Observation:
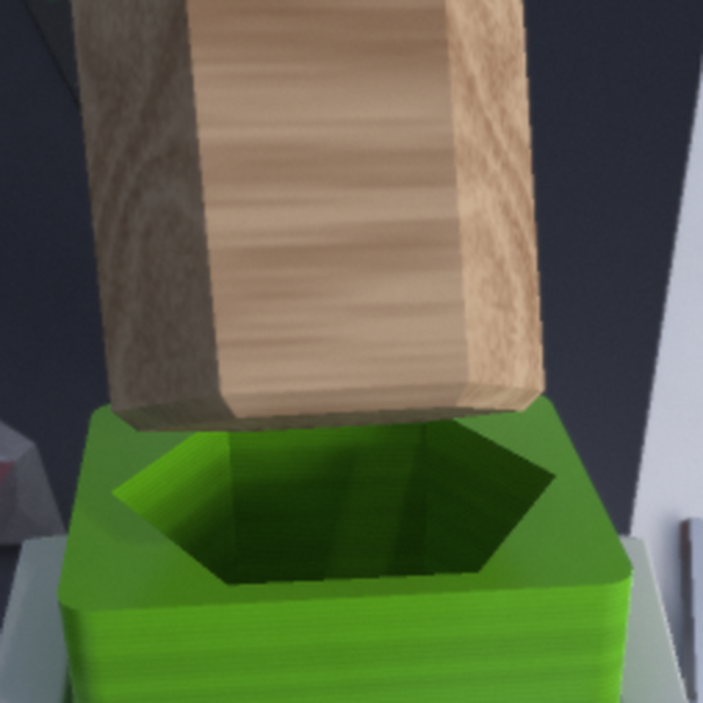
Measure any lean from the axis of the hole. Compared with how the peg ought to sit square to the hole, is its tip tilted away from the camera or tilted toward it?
Toward it

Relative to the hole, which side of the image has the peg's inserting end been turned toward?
Right

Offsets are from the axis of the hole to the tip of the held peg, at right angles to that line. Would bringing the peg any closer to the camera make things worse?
Yes
